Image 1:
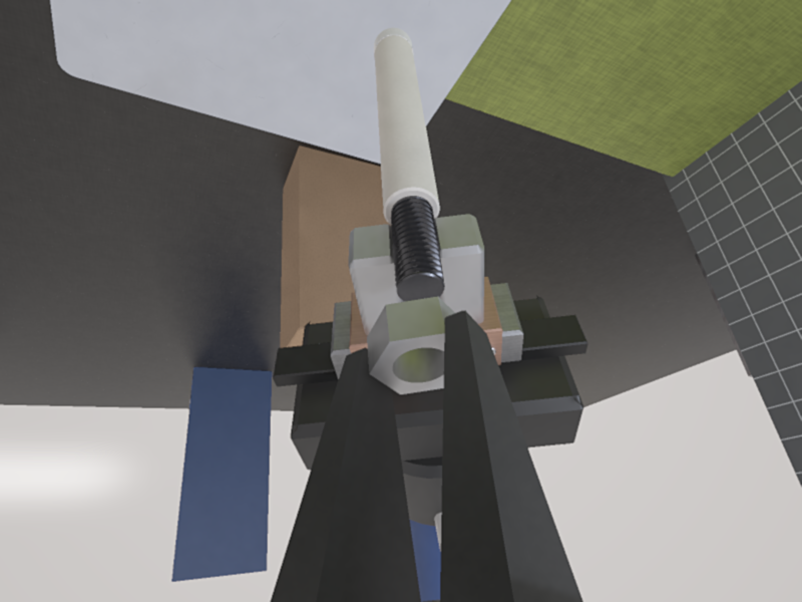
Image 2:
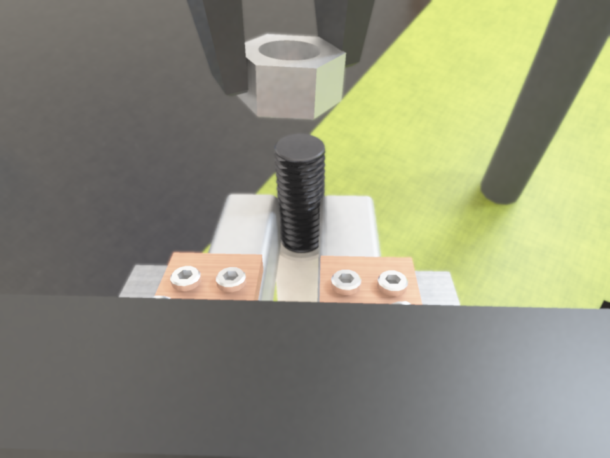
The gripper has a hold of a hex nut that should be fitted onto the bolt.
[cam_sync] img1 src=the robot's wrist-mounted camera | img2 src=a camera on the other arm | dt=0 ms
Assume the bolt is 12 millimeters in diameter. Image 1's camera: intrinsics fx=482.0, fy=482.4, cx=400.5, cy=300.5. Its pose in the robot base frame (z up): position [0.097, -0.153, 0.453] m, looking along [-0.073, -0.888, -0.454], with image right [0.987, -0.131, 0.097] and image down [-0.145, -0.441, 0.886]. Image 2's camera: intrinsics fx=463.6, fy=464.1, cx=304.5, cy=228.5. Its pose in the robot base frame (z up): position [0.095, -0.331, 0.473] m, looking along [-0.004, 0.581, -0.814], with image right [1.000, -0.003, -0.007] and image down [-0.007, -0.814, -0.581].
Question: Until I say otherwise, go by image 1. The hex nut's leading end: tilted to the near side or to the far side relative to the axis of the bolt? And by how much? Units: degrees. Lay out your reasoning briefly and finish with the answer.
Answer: If it were straight, the hex nut would be seen about 54° from end-on
It's seen about 50° from end-on
Its tail end leans 54 - 50 = 4° to the near side, so its leading end points to the far side
Answer: 4° to the far side

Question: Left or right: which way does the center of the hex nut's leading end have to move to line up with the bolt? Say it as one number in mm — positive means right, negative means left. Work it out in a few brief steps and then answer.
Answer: Leading end at [415, 328], bolt at [420, 290]
Gap along the axis ≈ 11.2 mm
Pushed straight on, it lands at [412, 290]
Its miss has a component of 8.8 px left
Scale that way ≈ 4.2 px/mm
Offset = 8.8 / 4.2 = 2.1 mm
Answer: +2.1

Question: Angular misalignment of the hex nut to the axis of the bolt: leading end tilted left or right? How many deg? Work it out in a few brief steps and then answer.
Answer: Leading end at [415, 328]
10 mm back along its center line: [421, 365]
If it were straight, that would be at [419, 367]
The difference has a component of 2.3 px right
At about 4.77 px/mm, that's 2.3 / 4.77 = 0.5 mm
Its tail end leans asin(0.5 / 10) = 3° that way, so its leading end points left
Answer: 3° left
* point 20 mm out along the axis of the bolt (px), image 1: [428, 361]
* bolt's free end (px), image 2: [299, 145]
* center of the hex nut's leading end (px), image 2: [288, 99]
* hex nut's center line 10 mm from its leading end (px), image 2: [289, 50]
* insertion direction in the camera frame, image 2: [0.01, 0.75, 0.66]
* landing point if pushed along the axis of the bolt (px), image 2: [290, 145]
